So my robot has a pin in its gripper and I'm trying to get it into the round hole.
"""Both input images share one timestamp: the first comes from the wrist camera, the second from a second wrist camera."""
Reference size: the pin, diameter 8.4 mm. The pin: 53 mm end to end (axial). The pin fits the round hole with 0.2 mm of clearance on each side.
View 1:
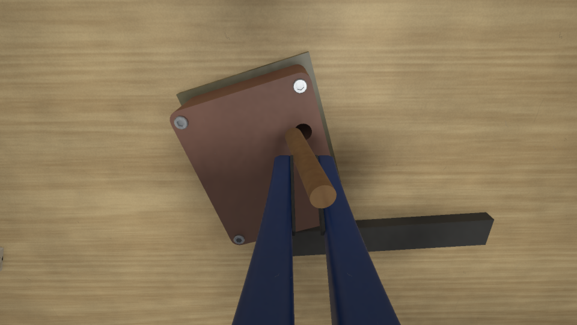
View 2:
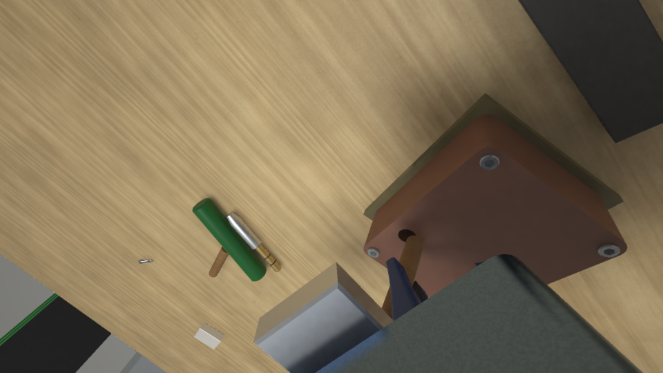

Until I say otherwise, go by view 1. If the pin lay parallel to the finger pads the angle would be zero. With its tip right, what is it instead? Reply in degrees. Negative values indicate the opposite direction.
-8
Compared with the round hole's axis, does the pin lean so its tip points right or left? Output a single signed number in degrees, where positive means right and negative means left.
-8
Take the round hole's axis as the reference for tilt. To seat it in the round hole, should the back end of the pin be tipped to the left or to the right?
left
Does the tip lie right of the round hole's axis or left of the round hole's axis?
left
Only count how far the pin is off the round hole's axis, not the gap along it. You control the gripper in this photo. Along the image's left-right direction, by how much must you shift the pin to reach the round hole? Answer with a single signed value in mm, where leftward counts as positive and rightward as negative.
-4.8 mm
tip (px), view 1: (293, 135)
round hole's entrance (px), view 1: (302, 132)
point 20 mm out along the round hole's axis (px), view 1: (306, 149)
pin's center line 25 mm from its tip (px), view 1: (304, 157)
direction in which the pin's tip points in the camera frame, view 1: [-0.15, -0.43, 0.89]
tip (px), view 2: (415, 242)
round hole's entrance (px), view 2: (407, 236)
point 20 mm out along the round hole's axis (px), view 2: (400, 268)
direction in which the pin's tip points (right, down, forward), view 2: [0.42, -0.47, 0.77]
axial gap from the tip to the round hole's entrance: 0.7 mm
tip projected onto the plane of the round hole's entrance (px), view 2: (415, 241)
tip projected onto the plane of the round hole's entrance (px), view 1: (293, 135)
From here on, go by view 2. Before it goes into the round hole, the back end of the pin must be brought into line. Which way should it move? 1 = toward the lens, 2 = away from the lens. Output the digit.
2
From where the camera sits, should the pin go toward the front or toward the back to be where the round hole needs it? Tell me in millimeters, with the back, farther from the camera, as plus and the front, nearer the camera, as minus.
-2.4 mm
